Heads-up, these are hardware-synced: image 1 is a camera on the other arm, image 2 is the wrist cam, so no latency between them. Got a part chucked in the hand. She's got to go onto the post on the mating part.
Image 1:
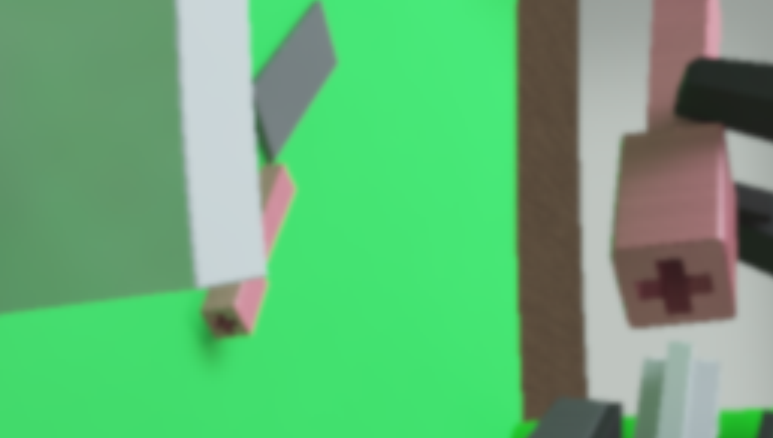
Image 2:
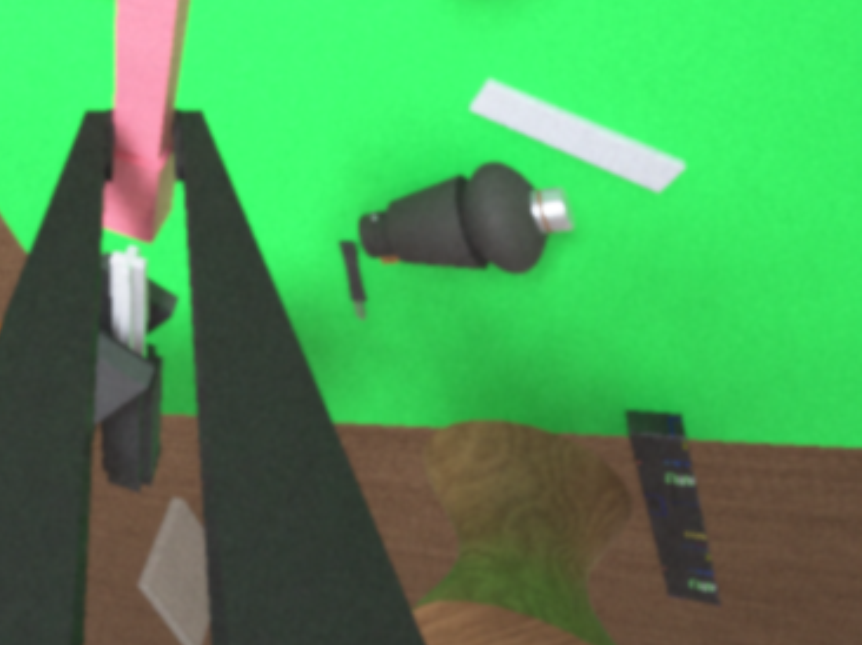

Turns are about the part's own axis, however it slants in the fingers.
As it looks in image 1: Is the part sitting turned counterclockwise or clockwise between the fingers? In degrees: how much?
Counterclockwise, 24°
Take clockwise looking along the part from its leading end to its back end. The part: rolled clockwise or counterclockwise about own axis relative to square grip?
Counterclockwise
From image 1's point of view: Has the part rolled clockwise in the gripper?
No
